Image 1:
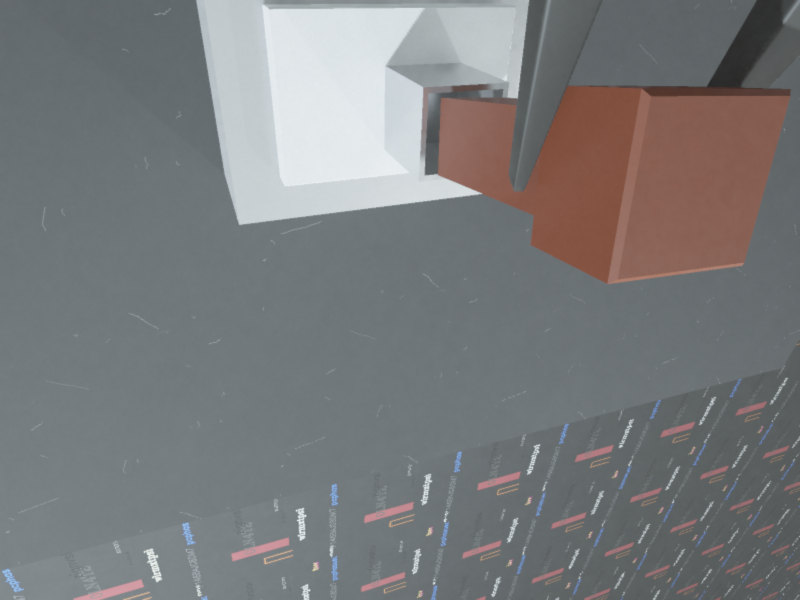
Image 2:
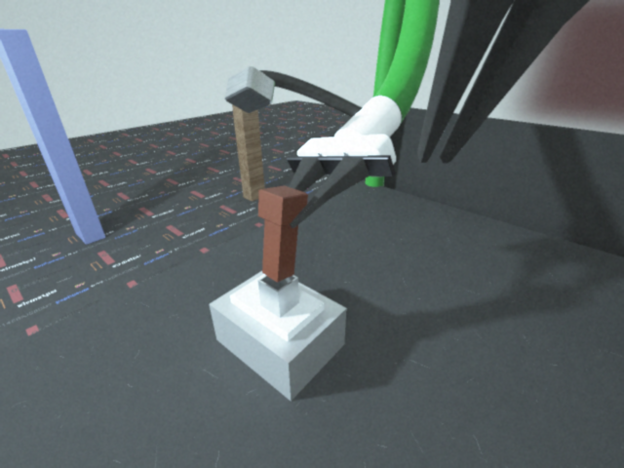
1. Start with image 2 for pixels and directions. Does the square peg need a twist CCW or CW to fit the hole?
It needs a 3° twist CCW.
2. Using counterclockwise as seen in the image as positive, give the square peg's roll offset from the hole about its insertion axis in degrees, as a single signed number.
-3
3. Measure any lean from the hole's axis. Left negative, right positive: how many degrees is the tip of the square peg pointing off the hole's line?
-7°
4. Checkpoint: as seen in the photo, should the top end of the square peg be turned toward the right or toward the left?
left
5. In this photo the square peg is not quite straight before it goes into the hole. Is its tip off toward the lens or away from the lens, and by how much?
Toward the lens, 8°
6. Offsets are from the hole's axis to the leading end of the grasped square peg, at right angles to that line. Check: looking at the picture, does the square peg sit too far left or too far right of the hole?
Too far right
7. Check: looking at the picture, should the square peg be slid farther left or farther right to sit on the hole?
Farther left
